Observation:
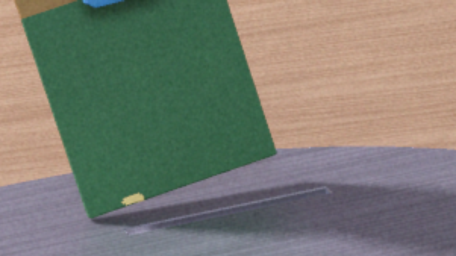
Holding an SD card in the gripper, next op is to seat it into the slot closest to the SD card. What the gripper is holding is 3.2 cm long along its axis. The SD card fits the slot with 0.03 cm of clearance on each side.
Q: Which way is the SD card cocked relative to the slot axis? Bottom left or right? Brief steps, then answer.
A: Bottom at (182, 186)
20 mm back along its center line: (129, 27)
If it were straight, that would be at (157, 24)
The difference has a component of 28.7 px left
At about 8.44 px/mm, that's 28.7 / 8.44 = 3.4 mm
Its top leans asin(3.4 / 20) = 10° that way, so its bottom points right
Answer: right

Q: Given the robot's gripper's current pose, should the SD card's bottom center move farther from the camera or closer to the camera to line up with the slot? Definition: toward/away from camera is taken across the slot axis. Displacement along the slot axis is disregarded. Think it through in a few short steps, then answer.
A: Bottom at (182, 186), slot at (228, 210)
Gap along the axis ≈ 1.9 mm
Pushed straight in, it lands at (185, 201)
Its miss has a component of 15.4 px farther from the camera
Scale that way ≈ 2.35 px/mm
Offset = 15.4 / 2.35 = 6.6 mm
Answer: closer

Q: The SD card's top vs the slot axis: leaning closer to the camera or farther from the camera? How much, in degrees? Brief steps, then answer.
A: If it were straight, the SD card would be seen about 74° from end-on
It's seen about 87° from end-on
Its top leans 87 - 74 = 13° farther from the camera, so its bottom points closer to the camera
Answer: 13 degrees farther

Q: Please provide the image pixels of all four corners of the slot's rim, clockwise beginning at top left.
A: (124, 228), (324, 187), (331, 192), (129, 234)

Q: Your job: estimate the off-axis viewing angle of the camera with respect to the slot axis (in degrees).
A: 74

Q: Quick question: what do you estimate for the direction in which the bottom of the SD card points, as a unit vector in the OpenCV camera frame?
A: [0.32, 0.94, 0.14]

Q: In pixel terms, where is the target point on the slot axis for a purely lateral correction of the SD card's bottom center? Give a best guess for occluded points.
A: (225, 195)
